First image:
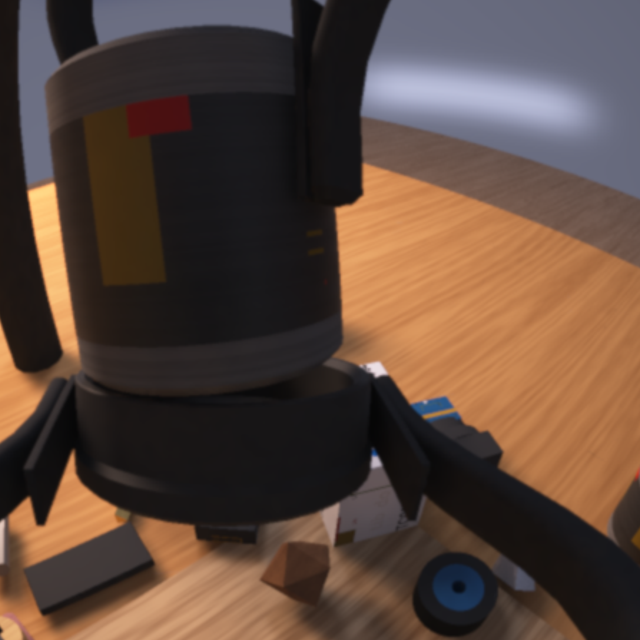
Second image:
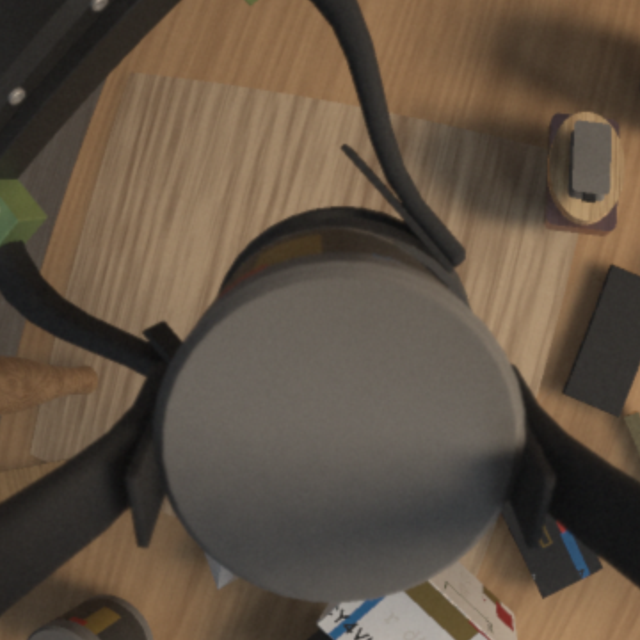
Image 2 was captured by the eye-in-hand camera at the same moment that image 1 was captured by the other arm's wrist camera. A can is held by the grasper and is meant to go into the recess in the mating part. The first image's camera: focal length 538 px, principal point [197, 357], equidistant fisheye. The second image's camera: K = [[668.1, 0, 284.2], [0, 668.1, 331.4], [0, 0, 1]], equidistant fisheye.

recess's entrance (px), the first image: [223, 369]
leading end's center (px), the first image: [212, 353]
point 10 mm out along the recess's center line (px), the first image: [222, 327]
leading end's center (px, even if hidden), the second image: [331, 346]
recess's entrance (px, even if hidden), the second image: [344, 366]
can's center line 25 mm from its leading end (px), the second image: [334, 378]
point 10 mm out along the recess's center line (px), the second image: [346, 384]
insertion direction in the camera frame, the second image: [0.04, -0.38, 0.92]
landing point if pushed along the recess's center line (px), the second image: [331, 338]
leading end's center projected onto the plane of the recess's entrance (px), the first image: [212, 376]

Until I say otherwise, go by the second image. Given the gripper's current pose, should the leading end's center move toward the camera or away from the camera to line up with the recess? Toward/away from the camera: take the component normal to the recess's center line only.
away

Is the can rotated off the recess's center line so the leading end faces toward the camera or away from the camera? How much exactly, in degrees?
8° away

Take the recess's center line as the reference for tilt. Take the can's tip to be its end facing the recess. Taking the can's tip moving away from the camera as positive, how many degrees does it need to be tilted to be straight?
-8°

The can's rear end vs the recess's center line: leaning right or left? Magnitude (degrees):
1° right
